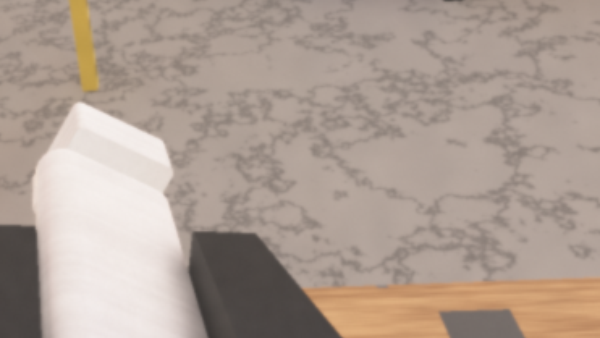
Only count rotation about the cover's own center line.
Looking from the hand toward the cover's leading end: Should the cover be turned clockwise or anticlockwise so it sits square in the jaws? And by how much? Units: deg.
25° anticlockwise
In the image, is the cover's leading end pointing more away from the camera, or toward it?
away
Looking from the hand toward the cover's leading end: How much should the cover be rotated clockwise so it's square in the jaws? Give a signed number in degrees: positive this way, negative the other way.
-25
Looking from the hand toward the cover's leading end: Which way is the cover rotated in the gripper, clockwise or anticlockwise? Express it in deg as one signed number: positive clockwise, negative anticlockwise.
+25
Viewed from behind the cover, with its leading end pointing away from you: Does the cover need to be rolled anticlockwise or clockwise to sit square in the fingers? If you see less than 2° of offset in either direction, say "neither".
anticlockwise
